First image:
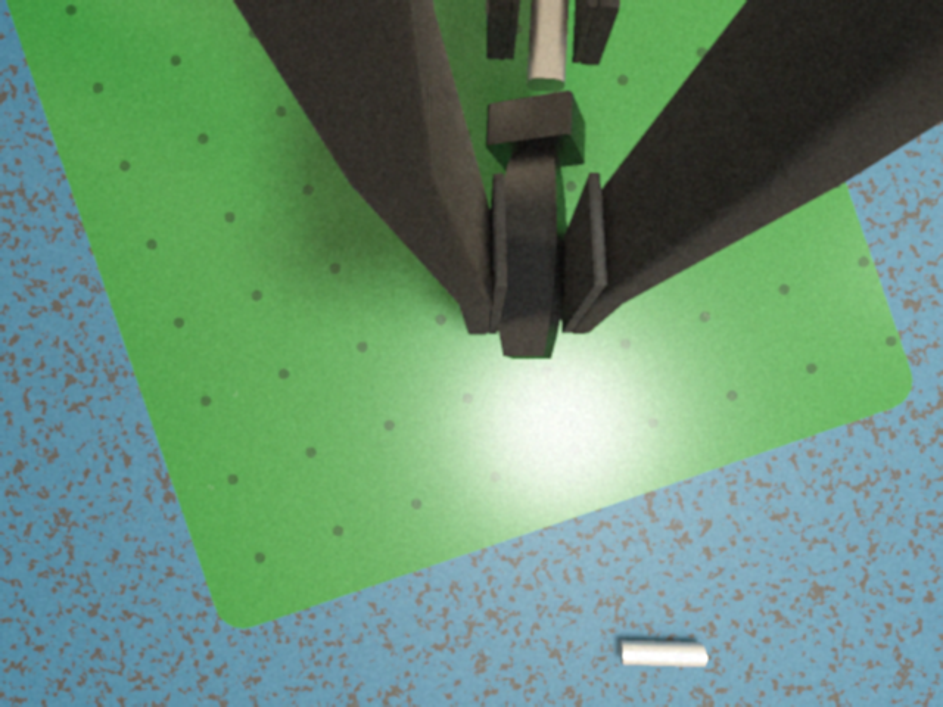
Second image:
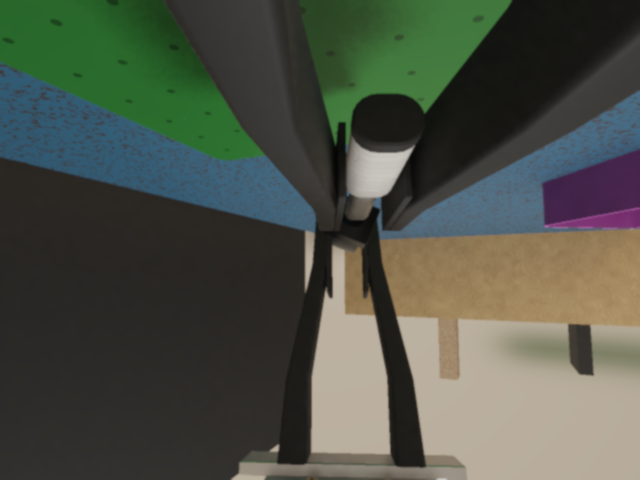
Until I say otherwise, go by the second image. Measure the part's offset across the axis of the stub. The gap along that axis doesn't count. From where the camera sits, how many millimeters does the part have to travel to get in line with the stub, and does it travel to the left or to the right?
2 mm, to the right

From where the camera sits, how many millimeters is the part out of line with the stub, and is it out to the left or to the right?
2 mm, to the left
